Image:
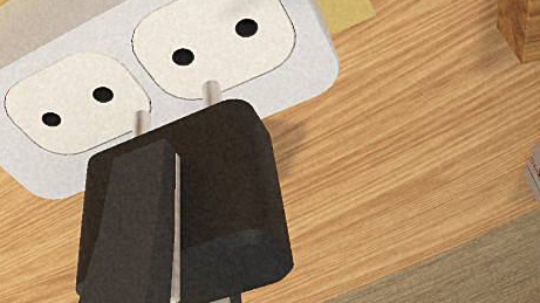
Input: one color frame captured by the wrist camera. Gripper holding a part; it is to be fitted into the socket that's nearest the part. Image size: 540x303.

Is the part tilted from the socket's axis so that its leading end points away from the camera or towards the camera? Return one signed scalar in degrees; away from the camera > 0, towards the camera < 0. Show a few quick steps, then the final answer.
If it were straight, the part would be seen about 42° from end-on
It's seen about 42° from end-on
Its back end leans 42 - 42 = 0°
Answer: 0
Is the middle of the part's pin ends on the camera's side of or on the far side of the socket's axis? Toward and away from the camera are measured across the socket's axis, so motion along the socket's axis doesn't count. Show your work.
Leading end at [175, 100], socket at [214, 42]
Gap along the axis ≈ 20.0 mm
Pushed straight in, it lands at [175, 50]
Its miss has a component of 5.9 px away from the camera
Scale that way ≈ 3.02 px/mm
Offset = 5.9 / 3.02 = 2.0 mm
Answer: Far side
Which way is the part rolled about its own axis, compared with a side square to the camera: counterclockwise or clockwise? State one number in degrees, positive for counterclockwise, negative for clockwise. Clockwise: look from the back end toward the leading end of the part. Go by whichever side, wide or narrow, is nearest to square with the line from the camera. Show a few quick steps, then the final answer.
Across its leading end, its midline runs from [134, 118] to [219, 82]
Square to the camera, that would run from [127, 102] to [223, 99]
So it's rolled about 27° counterclockwise
Answer: 27
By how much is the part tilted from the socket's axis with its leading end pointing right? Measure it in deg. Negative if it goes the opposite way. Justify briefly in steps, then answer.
Leading end at [175, 100]
50 mm back along its center line: [182, 282]
If it were straight, that would be at [178, 282]
The difference has a component of 3.8 px right
At about 5.45 px/mm, that's 3.8 / 5.45 = 0.7 mm
Its back end leans asin(0.7 / 50) = 1° that way, so its leading end points left
Answer: -1
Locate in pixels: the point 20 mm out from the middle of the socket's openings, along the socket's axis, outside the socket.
[219, 92]
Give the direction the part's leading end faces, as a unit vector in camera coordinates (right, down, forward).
[-0.03, -0.68, 0.73]
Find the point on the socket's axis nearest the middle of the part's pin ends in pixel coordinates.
[219, 92]
